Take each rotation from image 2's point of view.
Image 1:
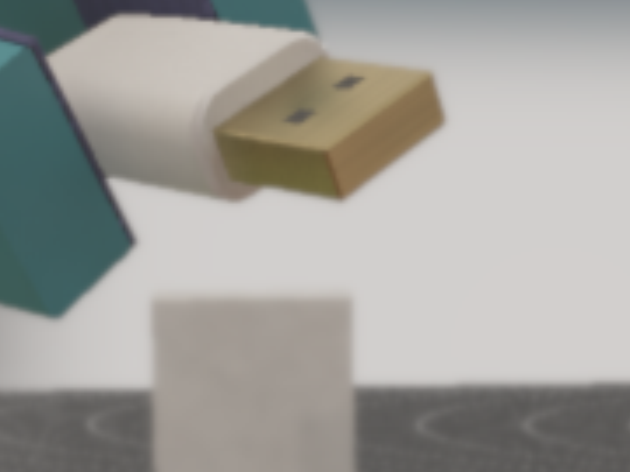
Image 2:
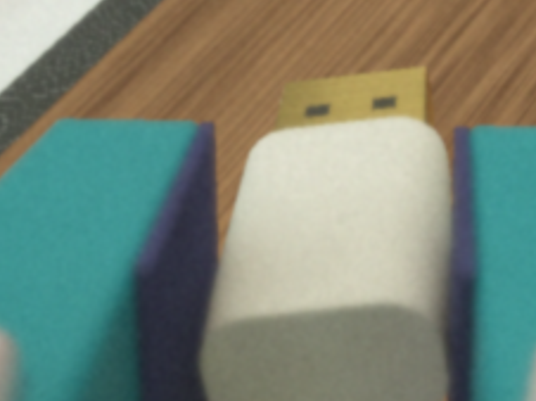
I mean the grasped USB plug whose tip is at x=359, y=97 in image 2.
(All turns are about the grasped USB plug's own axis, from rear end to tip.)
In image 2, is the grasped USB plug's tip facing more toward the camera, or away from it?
away

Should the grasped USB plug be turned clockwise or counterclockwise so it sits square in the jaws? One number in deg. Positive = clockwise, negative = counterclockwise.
8.5

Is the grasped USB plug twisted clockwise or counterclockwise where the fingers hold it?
counterclockwise
